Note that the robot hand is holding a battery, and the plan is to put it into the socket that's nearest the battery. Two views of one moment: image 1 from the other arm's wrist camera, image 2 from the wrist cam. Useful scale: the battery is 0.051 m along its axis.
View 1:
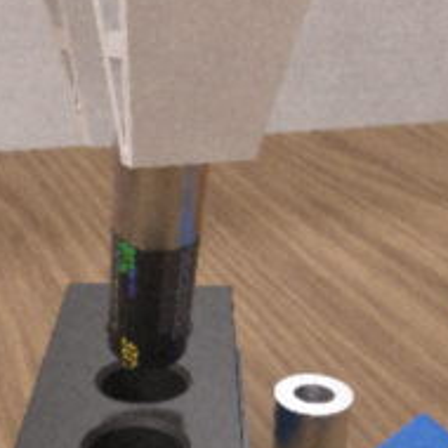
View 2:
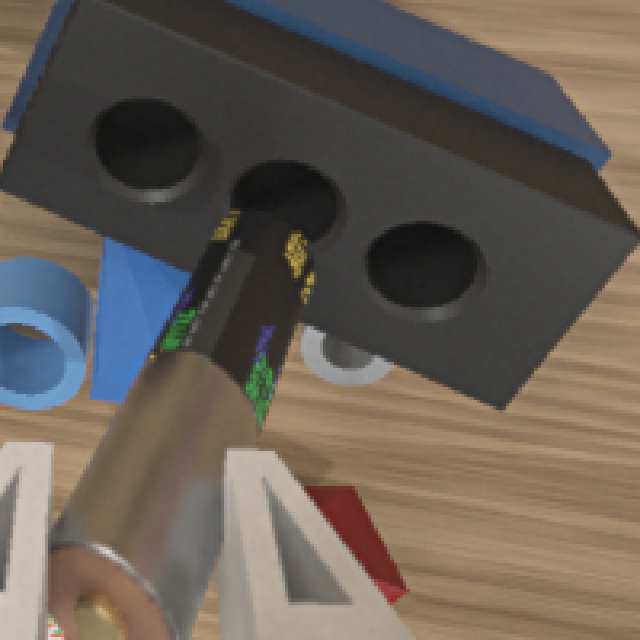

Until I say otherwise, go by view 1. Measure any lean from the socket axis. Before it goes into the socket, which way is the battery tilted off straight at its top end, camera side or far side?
Camera side
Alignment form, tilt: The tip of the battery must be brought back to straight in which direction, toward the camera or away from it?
The tip must be brought back 19° toward the camera.
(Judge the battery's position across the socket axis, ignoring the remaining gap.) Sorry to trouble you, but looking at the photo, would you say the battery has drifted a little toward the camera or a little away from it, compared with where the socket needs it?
toward
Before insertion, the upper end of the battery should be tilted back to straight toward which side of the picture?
Left
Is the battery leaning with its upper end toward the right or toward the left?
Its upper end is leaning toward the right.
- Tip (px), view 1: (147, 342)
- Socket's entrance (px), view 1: (143, 379)
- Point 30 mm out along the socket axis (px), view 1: (140, 226)
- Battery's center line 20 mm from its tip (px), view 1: (154, 256)
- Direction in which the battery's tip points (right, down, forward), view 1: [-0.12, 0.64, 0.76]
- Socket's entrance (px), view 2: (283, 211)
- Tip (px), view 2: (263, 254)
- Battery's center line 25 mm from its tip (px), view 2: (202, 392)
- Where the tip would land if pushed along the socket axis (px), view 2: (259, 207)
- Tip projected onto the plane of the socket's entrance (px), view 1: (148, 388)
